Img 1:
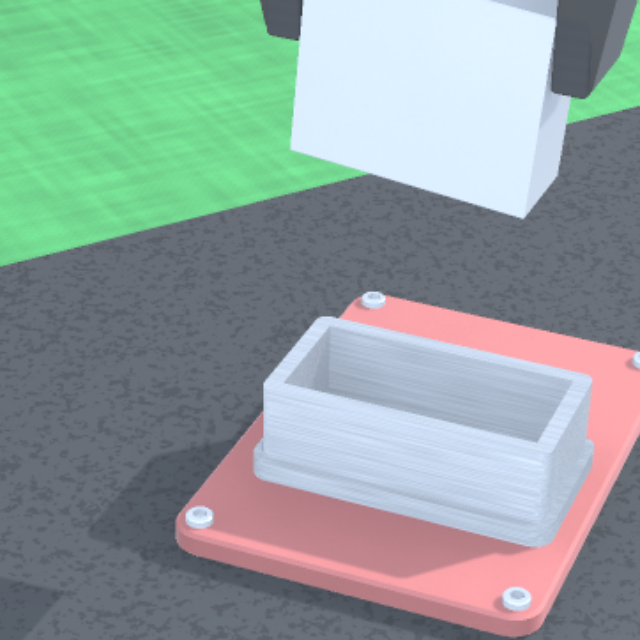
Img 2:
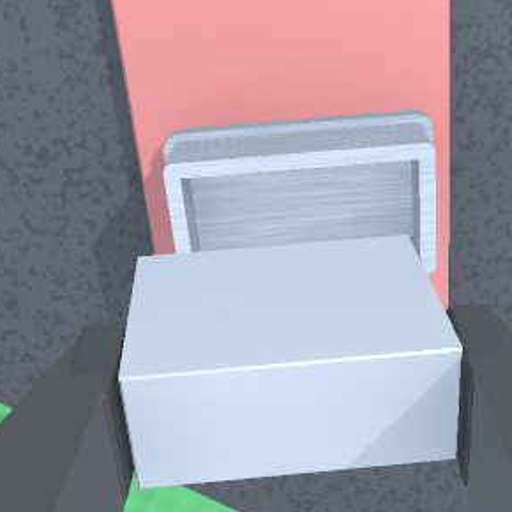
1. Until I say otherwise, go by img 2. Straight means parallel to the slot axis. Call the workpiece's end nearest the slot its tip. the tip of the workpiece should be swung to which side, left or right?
right
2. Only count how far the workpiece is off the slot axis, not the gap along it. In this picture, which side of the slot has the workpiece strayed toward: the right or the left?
It has strayed toward the left.
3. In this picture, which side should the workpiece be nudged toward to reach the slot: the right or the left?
It should be nudged toward the right.
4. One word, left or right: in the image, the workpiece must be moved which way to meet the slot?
right
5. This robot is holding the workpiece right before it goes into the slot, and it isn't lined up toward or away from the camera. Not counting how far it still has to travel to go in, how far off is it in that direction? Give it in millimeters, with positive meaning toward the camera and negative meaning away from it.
+4.5 mm
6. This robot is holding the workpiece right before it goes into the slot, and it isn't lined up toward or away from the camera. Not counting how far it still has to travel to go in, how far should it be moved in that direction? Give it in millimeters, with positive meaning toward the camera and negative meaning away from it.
-4.5 mm
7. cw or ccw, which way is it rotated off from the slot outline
cw
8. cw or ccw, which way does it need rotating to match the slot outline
ccw
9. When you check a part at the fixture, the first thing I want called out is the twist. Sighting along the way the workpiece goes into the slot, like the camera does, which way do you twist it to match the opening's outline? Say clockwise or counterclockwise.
counterclockwise
